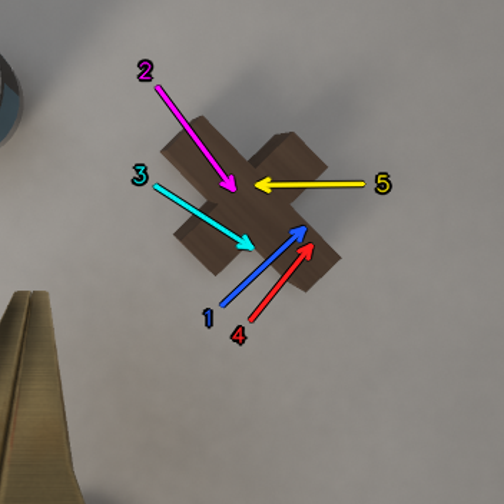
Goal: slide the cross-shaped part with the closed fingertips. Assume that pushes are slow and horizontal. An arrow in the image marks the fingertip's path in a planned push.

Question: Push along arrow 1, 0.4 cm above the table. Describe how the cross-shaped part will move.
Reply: It slides, and turns counterclockwise by about 30° (seen from above).
